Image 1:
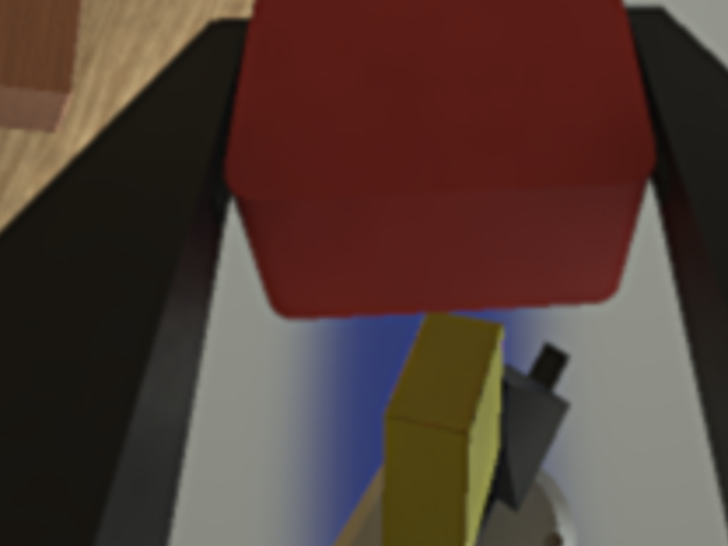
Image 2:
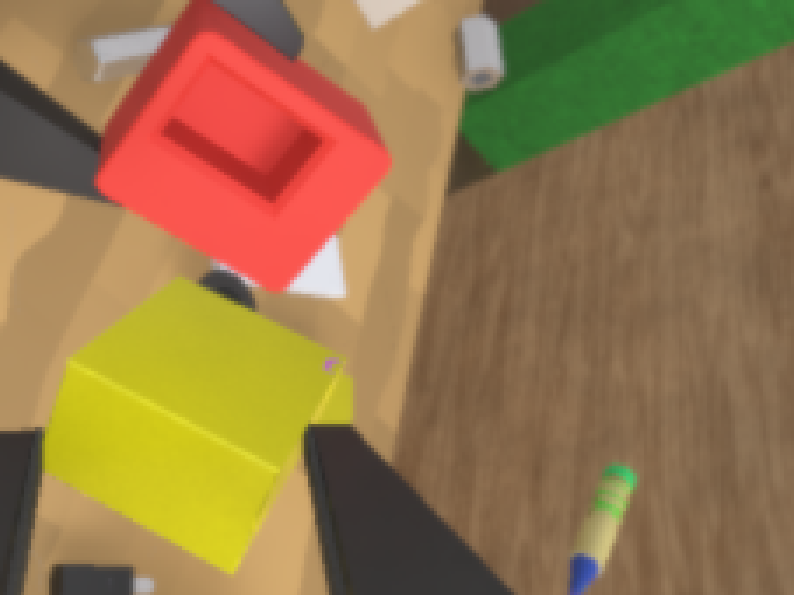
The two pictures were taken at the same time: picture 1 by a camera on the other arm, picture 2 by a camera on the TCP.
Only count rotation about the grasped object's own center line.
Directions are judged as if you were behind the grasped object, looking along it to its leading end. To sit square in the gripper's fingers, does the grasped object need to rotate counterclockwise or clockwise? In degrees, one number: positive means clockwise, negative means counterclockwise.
-20
